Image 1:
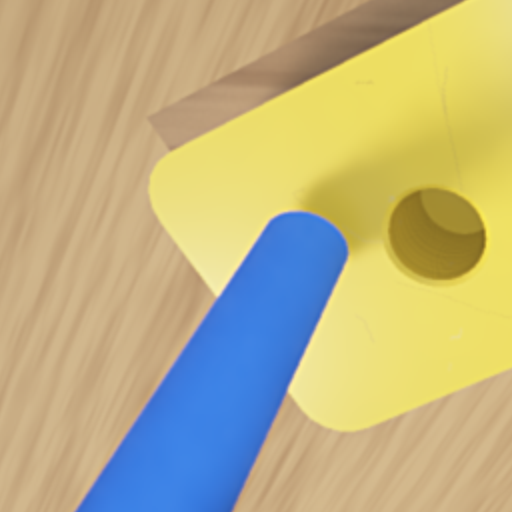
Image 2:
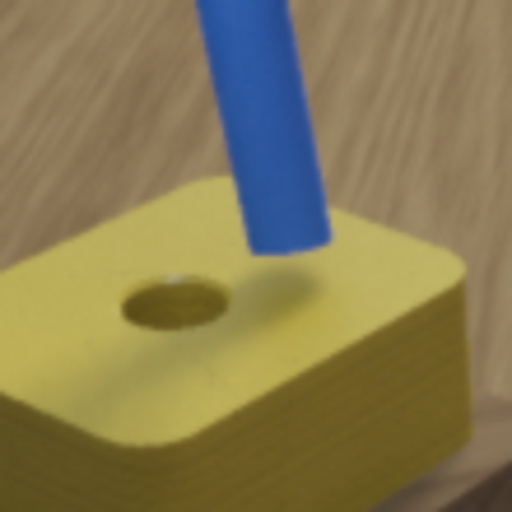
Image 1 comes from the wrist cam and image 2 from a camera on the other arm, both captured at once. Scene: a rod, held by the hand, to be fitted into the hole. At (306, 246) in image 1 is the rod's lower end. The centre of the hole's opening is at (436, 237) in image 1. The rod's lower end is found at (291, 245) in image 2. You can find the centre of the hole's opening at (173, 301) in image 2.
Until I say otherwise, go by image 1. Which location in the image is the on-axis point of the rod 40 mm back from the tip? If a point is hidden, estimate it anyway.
(192, 450)
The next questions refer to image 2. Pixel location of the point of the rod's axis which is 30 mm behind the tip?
(245, 19)
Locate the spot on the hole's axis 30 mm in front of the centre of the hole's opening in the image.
(137, 88)
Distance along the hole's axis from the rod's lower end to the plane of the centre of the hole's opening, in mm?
4.5 mm
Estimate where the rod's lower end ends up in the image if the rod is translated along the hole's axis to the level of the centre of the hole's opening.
(295, 275)
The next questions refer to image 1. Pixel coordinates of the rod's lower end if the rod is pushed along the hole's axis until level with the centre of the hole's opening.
(316, 236)
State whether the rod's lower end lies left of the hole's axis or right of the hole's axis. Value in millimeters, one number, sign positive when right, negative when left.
-19.4
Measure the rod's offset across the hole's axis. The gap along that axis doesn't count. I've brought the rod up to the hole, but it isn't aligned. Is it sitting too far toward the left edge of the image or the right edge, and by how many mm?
The left edge, 19.4 mm
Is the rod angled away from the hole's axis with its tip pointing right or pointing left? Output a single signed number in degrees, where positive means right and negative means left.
-0.2
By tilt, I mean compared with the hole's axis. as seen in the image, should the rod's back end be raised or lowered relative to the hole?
it should be raised.
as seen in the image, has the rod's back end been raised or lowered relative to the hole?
it's been lowered.
